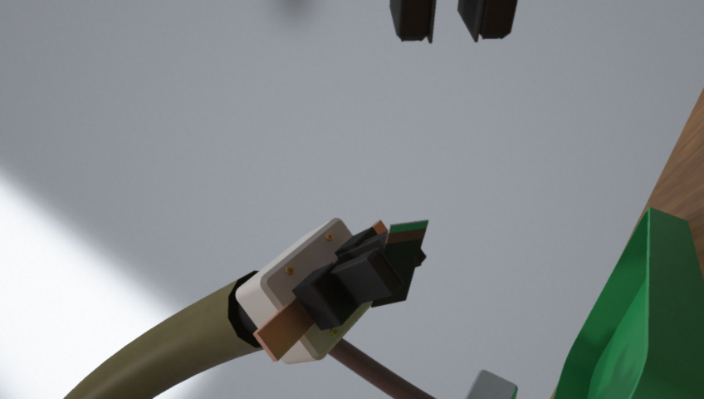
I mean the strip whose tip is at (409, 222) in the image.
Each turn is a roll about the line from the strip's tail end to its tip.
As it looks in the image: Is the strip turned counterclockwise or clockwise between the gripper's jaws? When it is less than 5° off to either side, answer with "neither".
Clockwise
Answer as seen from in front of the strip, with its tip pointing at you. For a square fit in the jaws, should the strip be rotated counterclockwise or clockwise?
Counterclockwise
